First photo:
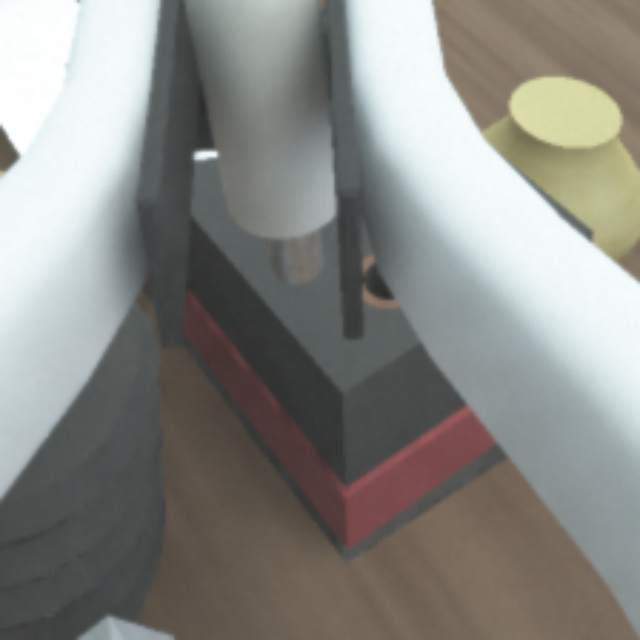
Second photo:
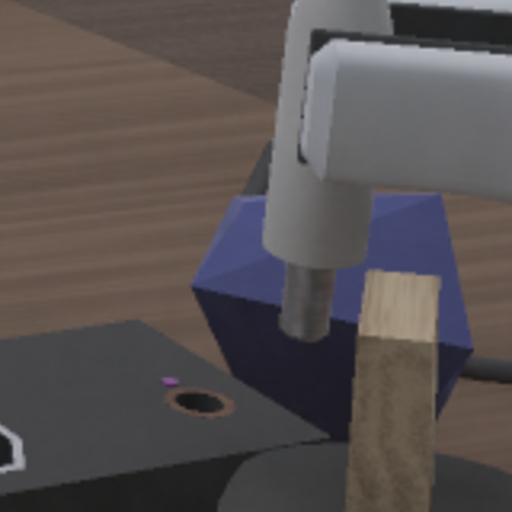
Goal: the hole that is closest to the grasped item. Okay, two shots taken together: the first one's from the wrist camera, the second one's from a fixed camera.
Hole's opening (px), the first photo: [388, 279]
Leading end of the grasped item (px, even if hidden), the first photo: [298, 268]
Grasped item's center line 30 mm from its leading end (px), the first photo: [260, 42]
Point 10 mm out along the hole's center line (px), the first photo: [388, 219]
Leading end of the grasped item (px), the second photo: [303, 334]
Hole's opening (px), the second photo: [199, 402]
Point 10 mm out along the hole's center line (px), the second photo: [207, 324]
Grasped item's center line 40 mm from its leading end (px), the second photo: [343, 10]
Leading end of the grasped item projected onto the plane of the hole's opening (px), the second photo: [290, 446]
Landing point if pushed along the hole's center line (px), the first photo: [304, 353]

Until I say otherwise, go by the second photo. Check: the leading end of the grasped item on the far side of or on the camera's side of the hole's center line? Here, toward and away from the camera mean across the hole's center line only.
Camera's side

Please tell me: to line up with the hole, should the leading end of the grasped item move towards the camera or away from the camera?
Away

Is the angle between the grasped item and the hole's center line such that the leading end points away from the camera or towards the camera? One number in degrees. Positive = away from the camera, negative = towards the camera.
4

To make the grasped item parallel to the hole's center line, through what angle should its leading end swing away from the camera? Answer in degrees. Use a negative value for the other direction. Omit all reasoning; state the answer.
-4

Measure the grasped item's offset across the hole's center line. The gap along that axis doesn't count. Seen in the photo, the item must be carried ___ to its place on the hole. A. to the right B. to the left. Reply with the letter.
B

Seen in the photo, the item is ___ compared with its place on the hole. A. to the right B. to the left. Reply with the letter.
A

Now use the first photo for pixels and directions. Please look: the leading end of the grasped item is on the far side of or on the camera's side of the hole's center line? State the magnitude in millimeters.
Camera's side, 9.9 mm

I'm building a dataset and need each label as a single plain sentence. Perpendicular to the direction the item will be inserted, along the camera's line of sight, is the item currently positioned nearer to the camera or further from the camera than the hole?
It is positioned nearer to the camera.
